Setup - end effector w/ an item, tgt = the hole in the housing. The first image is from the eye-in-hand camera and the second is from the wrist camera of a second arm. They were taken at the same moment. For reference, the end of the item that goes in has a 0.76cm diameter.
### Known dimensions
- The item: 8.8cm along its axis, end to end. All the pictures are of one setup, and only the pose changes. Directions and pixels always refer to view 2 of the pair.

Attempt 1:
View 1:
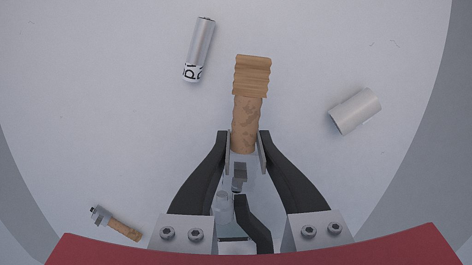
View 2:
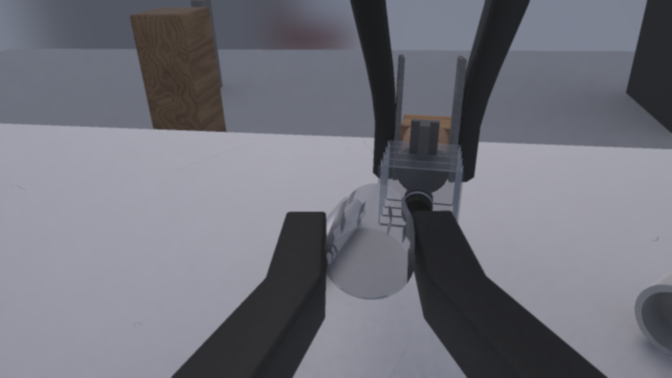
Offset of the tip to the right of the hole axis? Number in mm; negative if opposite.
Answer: 9.7
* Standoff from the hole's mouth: 3.1 mm

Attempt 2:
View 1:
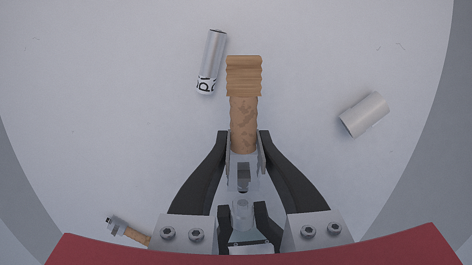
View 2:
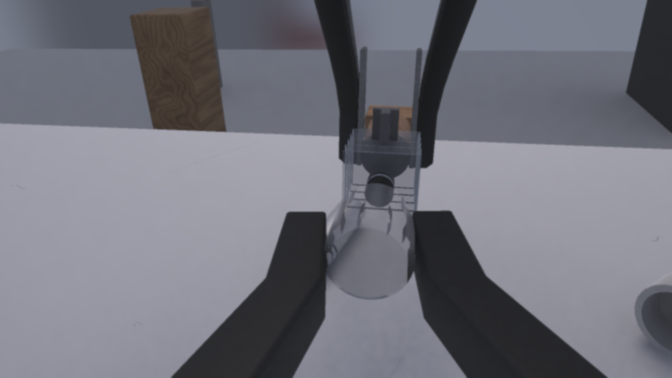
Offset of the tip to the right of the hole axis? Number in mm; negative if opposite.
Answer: 0.0
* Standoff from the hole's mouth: 11.7 mm

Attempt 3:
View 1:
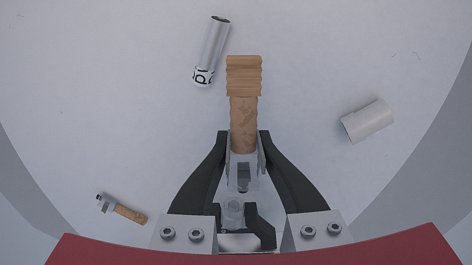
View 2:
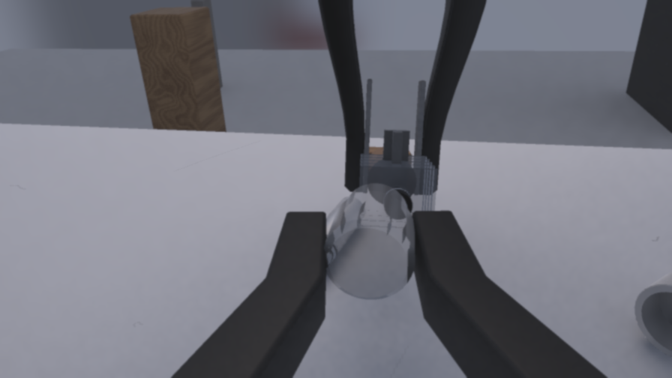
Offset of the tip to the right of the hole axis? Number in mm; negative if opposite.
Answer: 5.4
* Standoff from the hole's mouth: 12.3 mm

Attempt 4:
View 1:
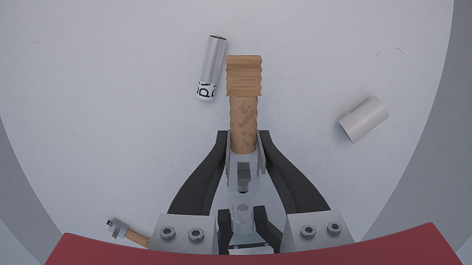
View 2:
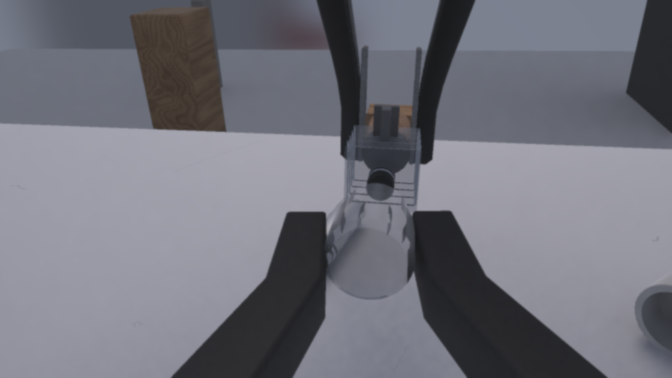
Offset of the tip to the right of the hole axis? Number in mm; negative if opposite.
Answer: 0.0
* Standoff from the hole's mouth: 16.1 mm
